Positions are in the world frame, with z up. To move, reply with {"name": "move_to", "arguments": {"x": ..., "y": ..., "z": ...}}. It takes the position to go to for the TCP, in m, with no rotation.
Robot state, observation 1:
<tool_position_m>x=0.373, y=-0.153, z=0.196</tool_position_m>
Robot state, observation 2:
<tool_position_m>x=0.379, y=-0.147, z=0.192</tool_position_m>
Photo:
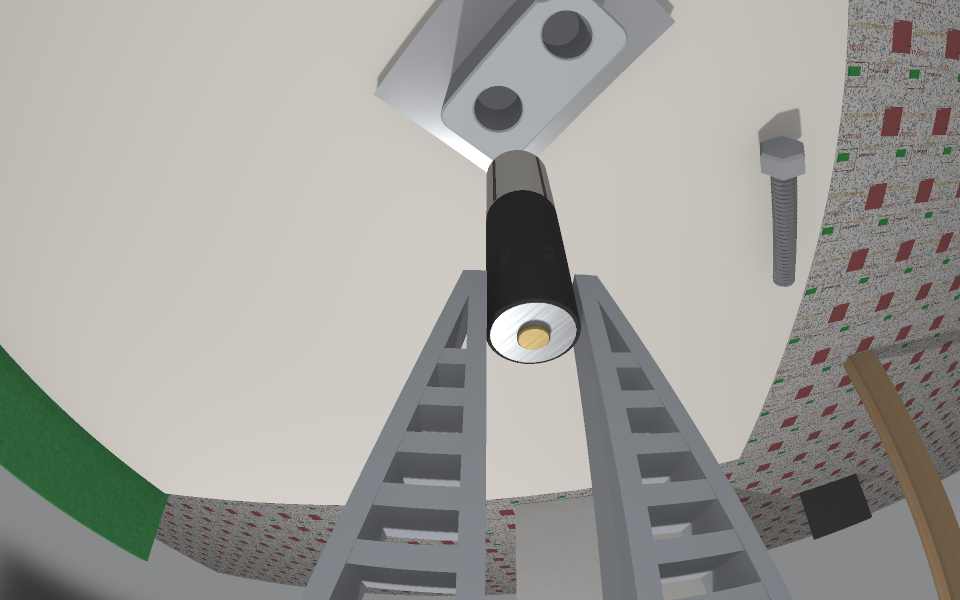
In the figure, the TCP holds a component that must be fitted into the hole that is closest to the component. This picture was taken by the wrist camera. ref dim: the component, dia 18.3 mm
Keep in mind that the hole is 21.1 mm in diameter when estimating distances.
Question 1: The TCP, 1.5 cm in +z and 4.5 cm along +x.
{"name": "move_to", "arguments": {"x": 0.424, "y": -0.147, "z": 0.207}}
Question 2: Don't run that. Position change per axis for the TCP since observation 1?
x=0.006, y=0.006, z=-0.004
